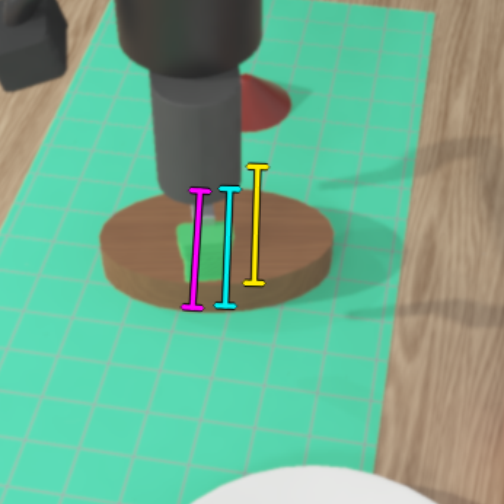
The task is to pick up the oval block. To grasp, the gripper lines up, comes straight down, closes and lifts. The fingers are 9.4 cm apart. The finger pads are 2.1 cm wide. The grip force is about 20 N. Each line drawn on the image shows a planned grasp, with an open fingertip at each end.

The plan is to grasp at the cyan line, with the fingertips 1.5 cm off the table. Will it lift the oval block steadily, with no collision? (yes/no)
yes
